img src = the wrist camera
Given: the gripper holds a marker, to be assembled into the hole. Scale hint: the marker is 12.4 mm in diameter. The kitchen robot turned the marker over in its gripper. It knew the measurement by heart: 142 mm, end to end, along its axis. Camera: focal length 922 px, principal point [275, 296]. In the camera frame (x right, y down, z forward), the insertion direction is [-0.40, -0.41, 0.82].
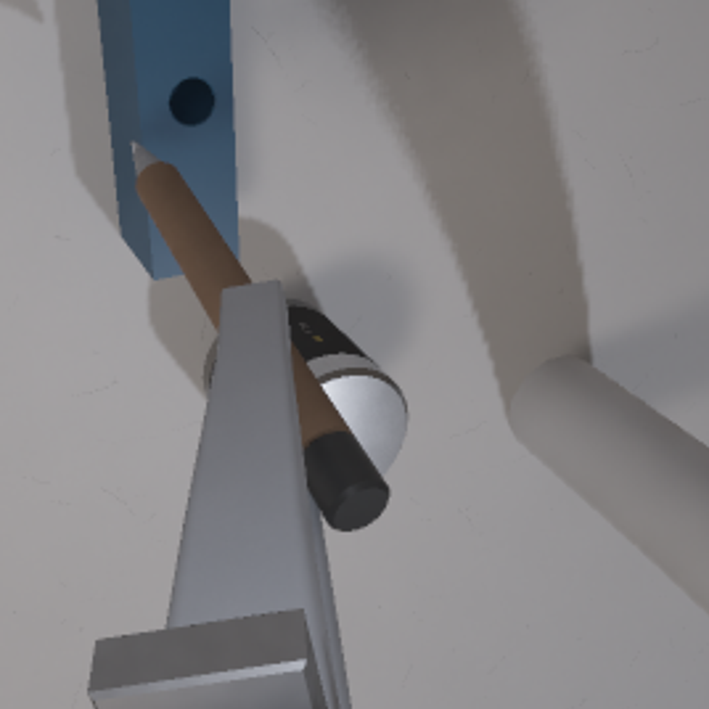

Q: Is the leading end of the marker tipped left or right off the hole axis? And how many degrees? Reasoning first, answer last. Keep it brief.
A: Leading end at [133, 142]
50 mm back along its center line: [189, 233]
If it were straight, that would be at [191, 199]
The difference has a component of 1.6 px left
At about 3.97 px/mm, that's 1.6 / 3.97 = 0.4 mm
Its back end leans asin(0.4 / 50) = 0° that way
Answer: 0°
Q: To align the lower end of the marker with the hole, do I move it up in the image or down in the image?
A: up
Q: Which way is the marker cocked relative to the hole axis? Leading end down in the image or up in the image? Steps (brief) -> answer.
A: Leading end at [133, 142]
50 mm back along its center line: [189, 233]
If it were straight, that would be at [191, 199]
The difference has a component of 35.2 px down in the image
At about 3.87 px/mm, that's 35.2 / 3.87 = 9.1 mm
Its back end leans asin(9.1 / 50) = 10° that way, so its leading end points up in the image
Answer: up
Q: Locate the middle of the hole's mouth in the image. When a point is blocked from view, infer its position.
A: [192, 102]
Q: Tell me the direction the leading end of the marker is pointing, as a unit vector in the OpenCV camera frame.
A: [-0.39, -0.57, 0.73]
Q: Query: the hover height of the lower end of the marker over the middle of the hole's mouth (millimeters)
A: 2.2 mm
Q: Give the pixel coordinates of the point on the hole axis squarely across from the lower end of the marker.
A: [195, 103]
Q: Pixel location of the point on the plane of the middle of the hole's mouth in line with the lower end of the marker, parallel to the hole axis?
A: [131, 140]
